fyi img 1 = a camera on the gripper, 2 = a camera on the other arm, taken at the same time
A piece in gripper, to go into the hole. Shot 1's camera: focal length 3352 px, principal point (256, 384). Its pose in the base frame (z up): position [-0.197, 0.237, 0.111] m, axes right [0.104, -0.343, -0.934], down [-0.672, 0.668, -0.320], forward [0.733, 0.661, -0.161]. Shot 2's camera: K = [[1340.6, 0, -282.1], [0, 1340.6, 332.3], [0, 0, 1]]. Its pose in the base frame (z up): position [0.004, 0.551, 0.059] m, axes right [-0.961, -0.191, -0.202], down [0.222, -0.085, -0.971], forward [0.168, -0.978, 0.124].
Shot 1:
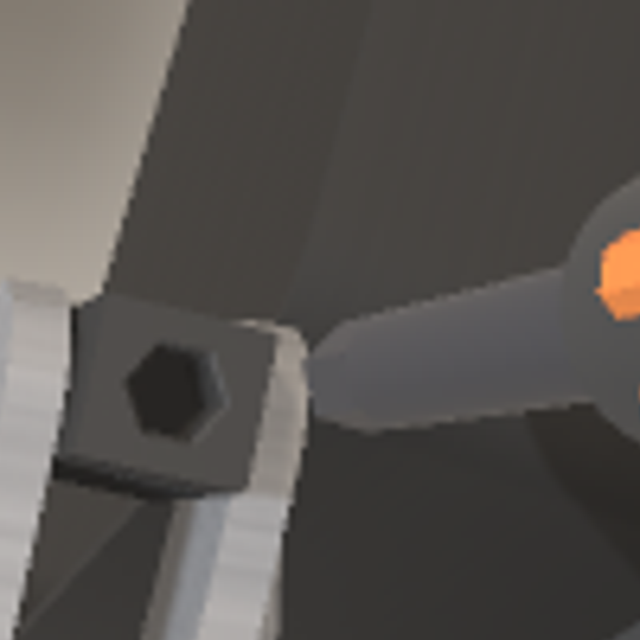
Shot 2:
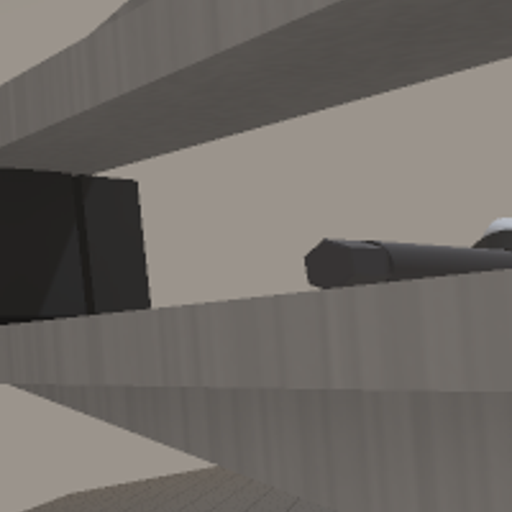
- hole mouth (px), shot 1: (177, 393)
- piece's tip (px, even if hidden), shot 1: (351, 378)
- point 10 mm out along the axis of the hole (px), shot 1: (210, 386)
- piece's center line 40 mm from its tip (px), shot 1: (578, 334)
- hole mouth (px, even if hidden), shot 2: (92, 257)
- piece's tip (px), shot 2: (327, 265)
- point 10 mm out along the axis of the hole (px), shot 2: (147, 260)
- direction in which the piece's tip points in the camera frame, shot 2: [-0.78, 0.01, -0.63]
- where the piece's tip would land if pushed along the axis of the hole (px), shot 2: (104, 255)
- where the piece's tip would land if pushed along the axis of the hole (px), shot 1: (173, 412)

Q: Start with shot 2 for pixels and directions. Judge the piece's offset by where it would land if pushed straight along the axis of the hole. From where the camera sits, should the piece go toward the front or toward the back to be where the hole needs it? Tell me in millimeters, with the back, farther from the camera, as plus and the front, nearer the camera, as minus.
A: +1.5 mm

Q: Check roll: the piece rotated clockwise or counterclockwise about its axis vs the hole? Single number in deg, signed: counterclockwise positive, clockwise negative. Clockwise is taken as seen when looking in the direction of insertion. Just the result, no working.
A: -3
